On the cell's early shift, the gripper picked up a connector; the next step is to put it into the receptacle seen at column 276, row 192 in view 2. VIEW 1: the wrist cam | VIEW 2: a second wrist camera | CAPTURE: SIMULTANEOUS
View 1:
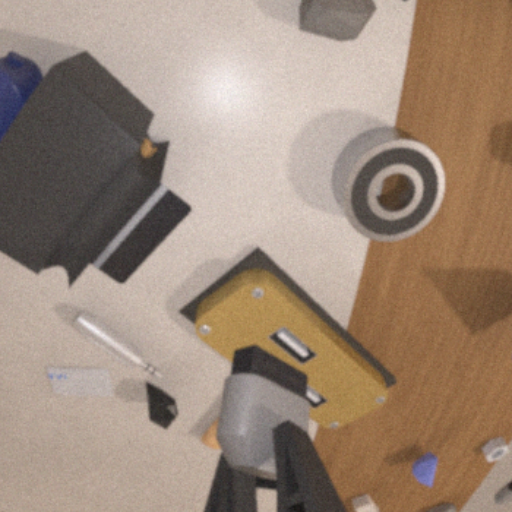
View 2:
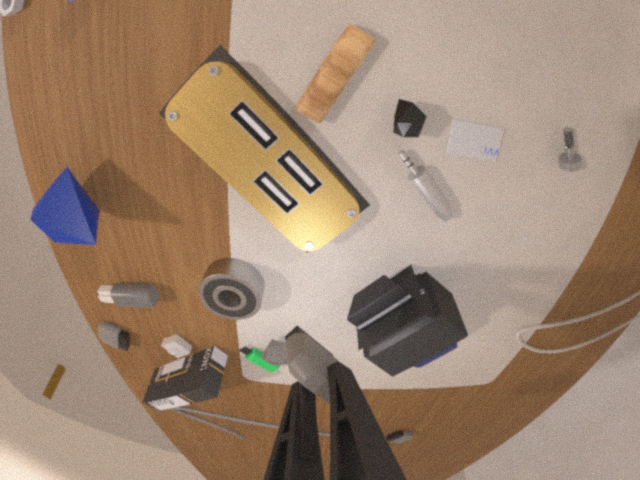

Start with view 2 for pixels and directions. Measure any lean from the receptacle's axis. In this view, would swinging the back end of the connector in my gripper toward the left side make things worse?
No
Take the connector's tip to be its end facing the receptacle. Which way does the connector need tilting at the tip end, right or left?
Right
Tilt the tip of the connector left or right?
Right
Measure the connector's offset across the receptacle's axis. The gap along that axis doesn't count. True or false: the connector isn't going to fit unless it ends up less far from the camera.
True
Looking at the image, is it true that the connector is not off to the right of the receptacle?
No
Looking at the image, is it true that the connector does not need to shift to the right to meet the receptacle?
Yes
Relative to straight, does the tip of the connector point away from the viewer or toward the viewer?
away
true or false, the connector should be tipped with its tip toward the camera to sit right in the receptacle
true
